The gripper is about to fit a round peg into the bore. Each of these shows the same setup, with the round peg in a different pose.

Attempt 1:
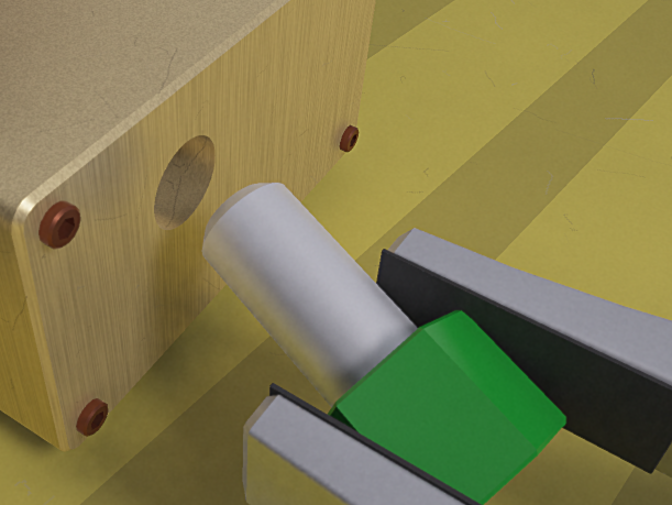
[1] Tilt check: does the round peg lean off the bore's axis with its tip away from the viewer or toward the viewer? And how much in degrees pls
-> 0.3° away

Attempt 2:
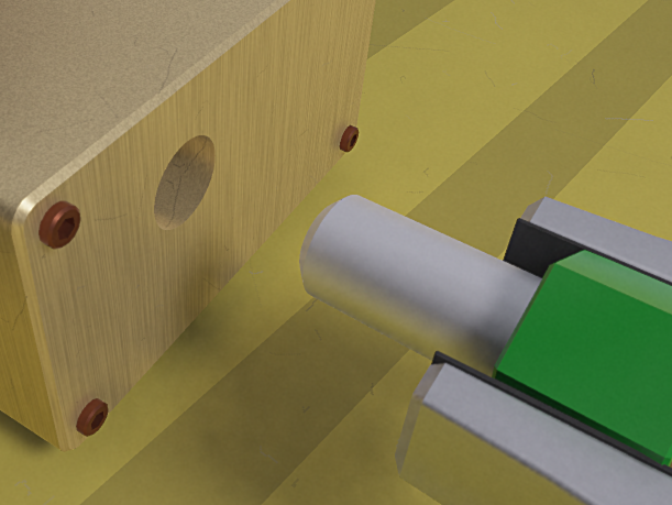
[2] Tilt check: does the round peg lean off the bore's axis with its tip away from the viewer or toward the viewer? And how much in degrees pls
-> 8.1° away
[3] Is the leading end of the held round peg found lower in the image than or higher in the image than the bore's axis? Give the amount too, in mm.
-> 1 mm higher

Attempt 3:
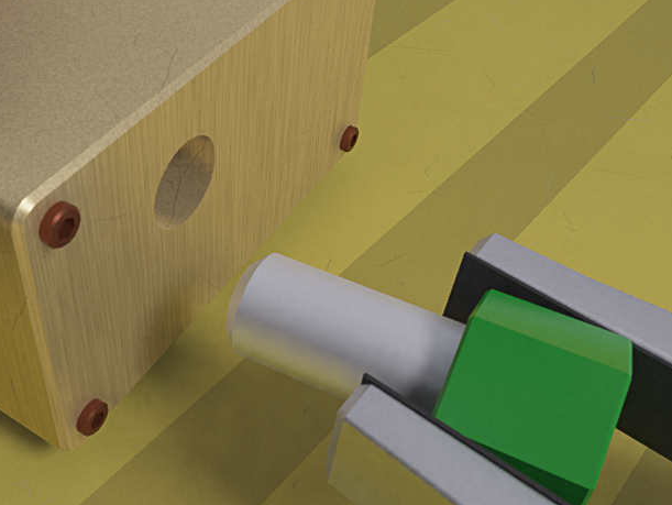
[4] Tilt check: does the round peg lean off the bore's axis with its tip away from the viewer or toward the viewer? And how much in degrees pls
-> 1.5° toward
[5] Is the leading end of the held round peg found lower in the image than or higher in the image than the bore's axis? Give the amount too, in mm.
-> 10 mm lower

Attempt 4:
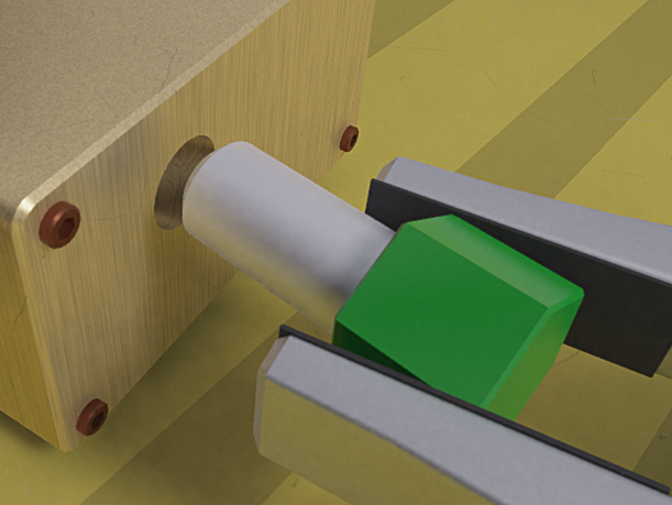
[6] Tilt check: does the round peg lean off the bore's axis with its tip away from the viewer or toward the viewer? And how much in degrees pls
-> 6.9° away
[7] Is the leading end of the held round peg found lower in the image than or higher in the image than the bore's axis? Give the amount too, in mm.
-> 1 mm higher

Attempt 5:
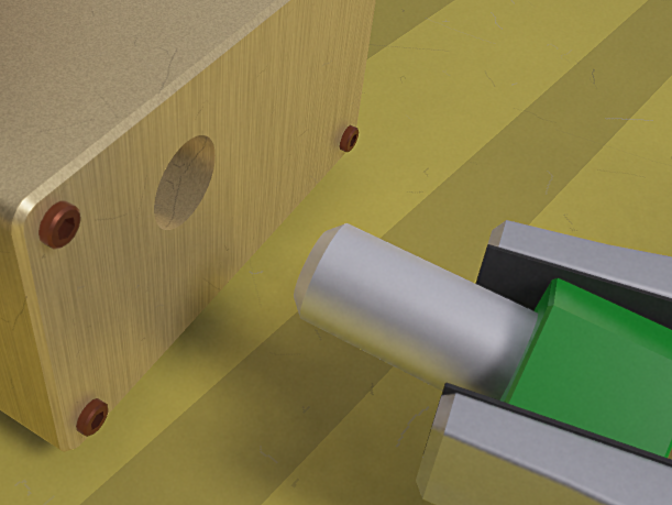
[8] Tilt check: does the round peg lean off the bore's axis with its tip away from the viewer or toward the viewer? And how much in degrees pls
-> 6.7° toward
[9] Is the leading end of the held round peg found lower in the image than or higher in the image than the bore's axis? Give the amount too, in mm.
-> 3 mm lower

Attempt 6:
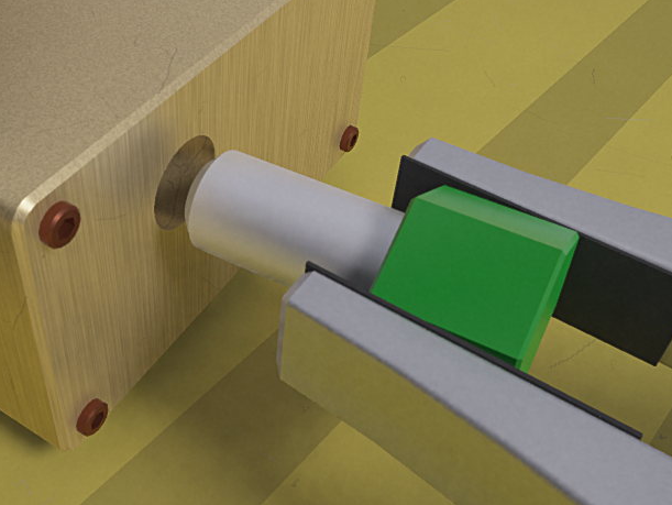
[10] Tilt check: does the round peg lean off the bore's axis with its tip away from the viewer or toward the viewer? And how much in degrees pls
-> 1.0° away
